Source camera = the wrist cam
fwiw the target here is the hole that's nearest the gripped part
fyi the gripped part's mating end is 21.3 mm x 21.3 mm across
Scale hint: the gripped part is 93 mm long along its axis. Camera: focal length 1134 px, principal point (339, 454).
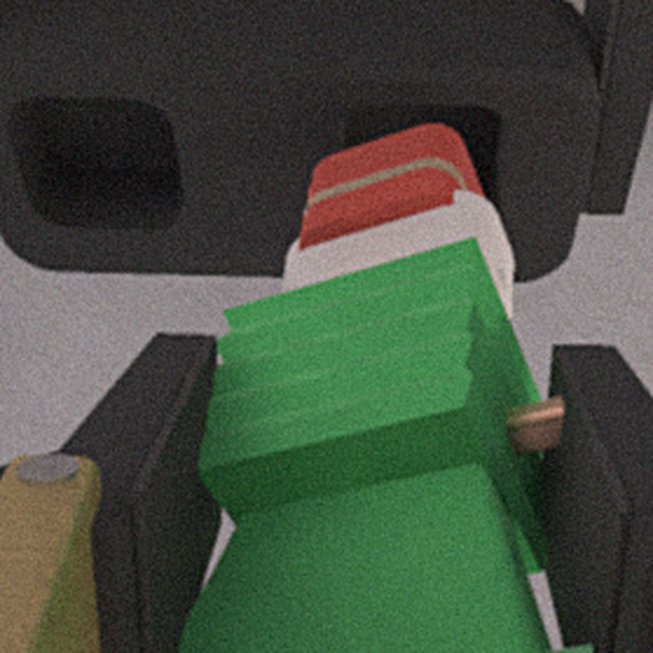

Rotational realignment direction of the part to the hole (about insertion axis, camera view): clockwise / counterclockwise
clockwise

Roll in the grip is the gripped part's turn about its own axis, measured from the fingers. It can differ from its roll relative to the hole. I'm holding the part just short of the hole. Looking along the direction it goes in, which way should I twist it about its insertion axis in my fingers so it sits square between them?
Clockwise

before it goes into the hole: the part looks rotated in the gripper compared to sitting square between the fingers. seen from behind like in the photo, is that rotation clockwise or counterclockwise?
counterclockwise

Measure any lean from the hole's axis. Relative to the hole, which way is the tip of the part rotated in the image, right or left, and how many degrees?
Right, 3 degrees

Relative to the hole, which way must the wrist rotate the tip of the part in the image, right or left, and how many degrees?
Left, 3 degrees

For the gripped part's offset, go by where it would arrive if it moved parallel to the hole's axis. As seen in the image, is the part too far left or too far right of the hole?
Too far left

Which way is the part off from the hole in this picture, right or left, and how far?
Left, 2.4 mm

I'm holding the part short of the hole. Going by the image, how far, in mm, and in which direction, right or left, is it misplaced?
2.4 mm, left

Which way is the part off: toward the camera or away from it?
Toward the camera, 4.4 mm.

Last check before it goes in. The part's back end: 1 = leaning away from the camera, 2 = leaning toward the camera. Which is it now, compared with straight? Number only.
2
